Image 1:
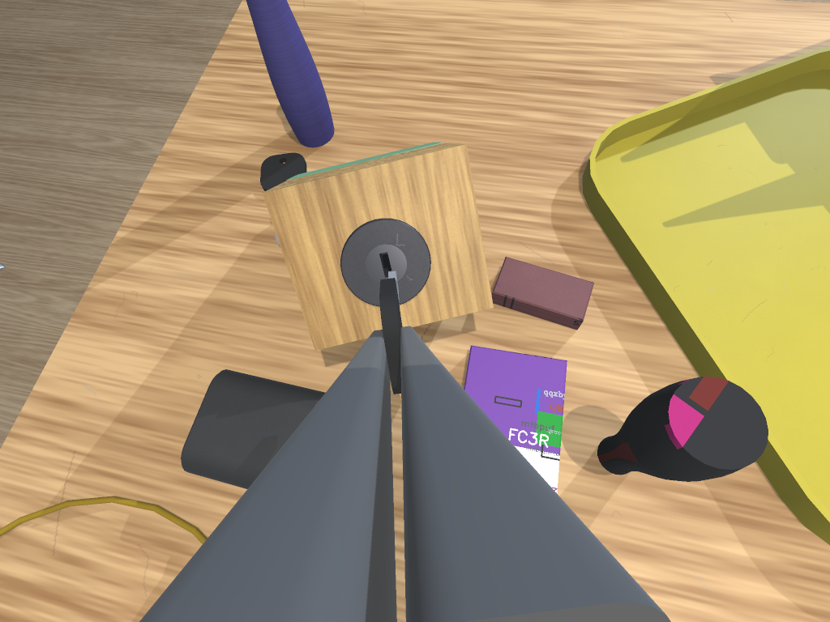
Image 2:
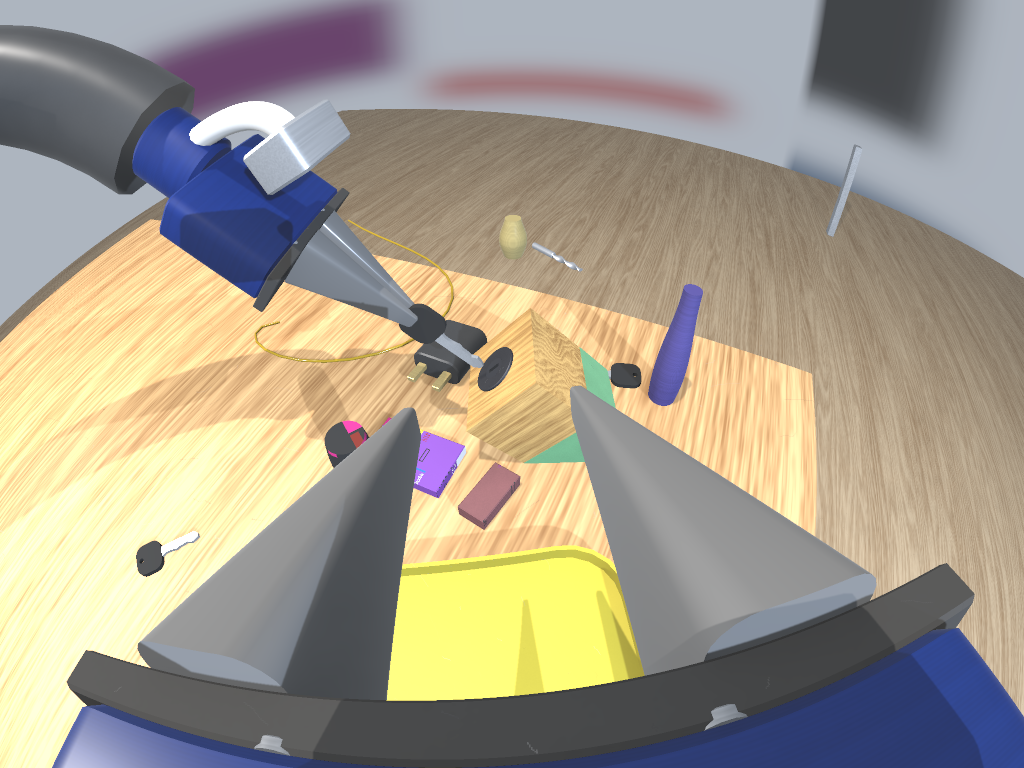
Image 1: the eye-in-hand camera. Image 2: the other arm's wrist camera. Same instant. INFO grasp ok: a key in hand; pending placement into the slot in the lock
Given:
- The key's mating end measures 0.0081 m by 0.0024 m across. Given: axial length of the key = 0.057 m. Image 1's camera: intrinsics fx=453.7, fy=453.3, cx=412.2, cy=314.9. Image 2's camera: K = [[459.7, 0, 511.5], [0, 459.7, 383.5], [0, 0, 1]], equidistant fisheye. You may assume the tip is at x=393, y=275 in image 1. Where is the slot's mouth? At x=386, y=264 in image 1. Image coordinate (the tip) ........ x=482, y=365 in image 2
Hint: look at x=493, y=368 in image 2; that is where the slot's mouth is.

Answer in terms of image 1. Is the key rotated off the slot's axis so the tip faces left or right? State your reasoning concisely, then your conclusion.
Tip at x=393, y=275
50 mm back along its center line: x=394, y=343
If it were straight, that would be at x=404, y=338
The difference has a component of 10.8 px left
At about 4.49 px/mm, that's 10.8 / 4.49 = 2.4 mm
Its back end leans asin(2.4 / 50) = 3° that way, so its tip points right
Final answer: Right
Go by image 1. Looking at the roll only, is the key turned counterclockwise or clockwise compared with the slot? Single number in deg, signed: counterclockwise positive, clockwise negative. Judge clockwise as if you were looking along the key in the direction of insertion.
-6
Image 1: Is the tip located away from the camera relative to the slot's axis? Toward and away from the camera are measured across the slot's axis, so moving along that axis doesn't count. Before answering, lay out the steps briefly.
Image 1: tip at x=393, y=275, slot at x=386, y=264
Image 2: tip at x=482, y=365, slot at x=493, y=368
Let g be the gap along the axis, d the offset away from image 1's camera, and s the offset to the right in image 1
s ≈ 1.7 mm
In image 1 it looks 3.8 mm out along the axis: 0.26 g + 0.97 d - 0.02 s = 3.8
In image 2 it looks 6.6 mm out along the axis: 0.89 g + 0.3 d - 0.35 s = 6.6
Solving: g = 7.4 mm, d = 2.0 mm
Final answer: Yes
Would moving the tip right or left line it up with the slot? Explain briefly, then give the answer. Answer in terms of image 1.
Tip at x=393, y=275, slot at x=386, y=264
Gap along the axis ≈ 7.5 mm
Pushed straight in, it lands at x=392, y=269
Its miss has a component of 4.9 px right
Scale that way ≈ 2.95 px/mm
Offset = 4.9 / 2.95 = 1.7 mm
Final answer: Left
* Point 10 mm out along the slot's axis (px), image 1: x=387, y=272
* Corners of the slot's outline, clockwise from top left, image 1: x=379, y=253, x=387, y=251, x=393, y=275, x=385, y=277
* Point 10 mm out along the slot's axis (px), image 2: x=481, y=359
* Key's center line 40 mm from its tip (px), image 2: x=429, y=329
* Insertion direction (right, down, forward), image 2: [0.72, 0.48, 0.51]
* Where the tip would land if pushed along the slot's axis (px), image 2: x=491, y=371
